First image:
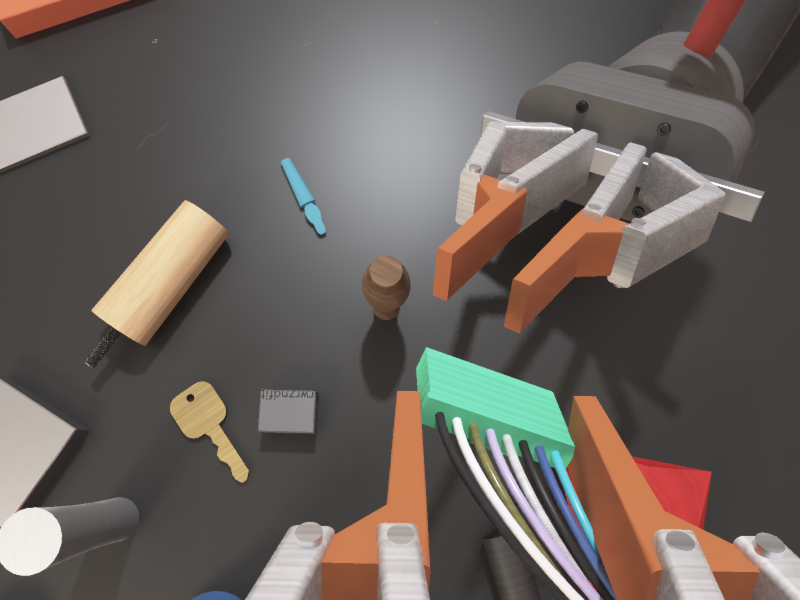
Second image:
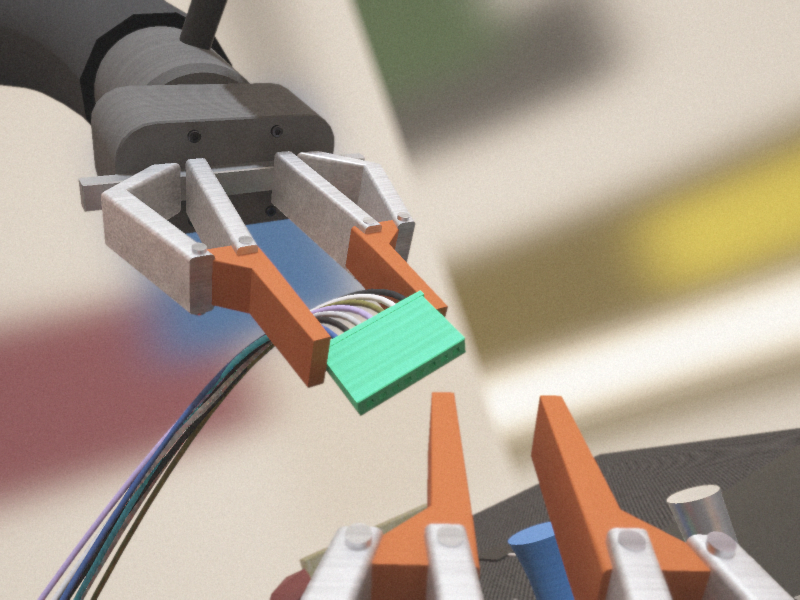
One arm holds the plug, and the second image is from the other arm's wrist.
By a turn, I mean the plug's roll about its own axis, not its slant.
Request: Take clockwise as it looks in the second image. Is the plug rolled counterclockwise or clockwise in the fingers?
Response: Counterclockwise
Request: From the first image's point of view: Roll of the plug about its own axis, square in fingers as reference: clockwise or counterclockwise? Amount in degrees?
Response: Clockwise, 20°
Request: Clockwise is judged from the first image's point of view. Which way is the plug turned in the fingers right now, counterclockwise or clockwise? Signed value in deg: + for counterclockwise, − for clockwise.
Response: -20
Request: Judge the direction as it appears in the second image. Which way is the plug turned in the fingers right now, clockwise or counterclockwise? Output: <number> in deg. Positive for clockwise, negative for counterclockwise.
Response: -20
